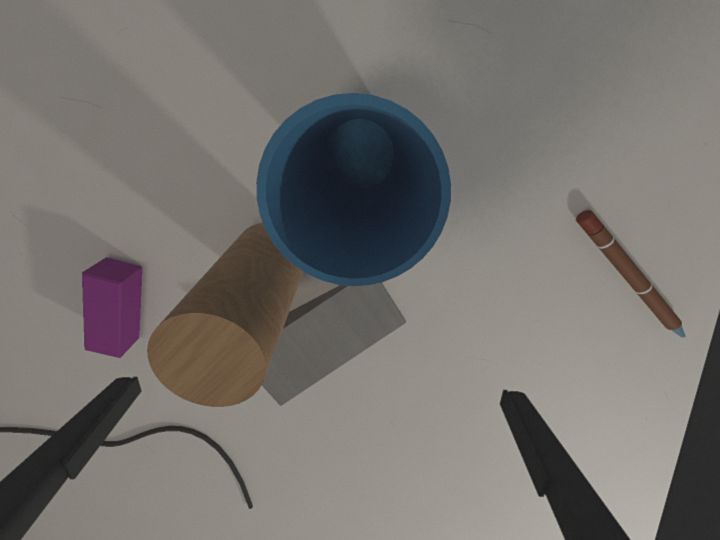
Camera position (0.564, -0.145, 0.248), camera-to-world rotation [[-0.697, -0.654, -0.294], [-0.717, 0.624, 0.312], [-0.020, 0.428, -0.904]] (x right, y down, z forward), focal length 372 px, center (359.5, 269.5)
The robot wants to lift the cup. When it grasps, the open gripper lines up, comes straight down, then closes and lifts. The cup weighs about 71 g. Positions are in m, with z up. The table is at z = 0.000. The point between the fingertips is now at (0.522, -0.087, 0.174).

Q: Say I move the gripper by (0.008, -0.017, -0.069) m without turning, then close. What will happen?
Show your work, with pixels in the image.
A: Open fingertips: (239, 231) and (470, 239)
Their height above the table: 0.105 m
Way in: clear.
The fingers overlap it by 0.008 m from their tips.
Width at the pads: 0.063 m
Once gripped, the pads press on it about 20° from head-on.
Weight: about 71 g
Center of mass: (357, 170), 0.017 m horizontally from the middle of where it's gripped
The pads can hold that.
Answer: It's held firmly, and lifts cleanly.
